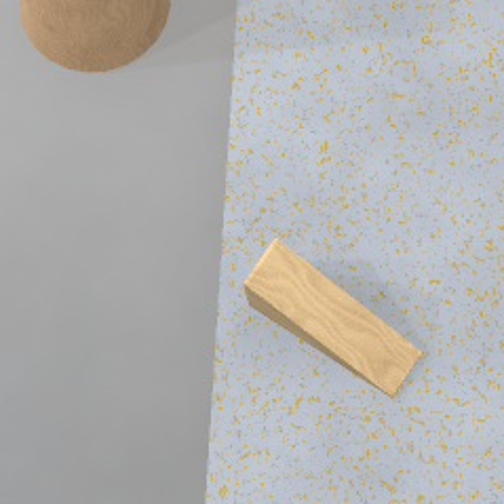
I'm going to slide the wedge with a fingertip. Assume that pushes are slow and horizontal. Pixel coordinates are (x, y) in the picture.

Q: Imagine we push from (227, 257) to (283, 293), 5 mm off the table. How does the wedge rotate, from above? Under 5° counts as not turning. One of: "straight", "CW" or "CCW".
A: straight
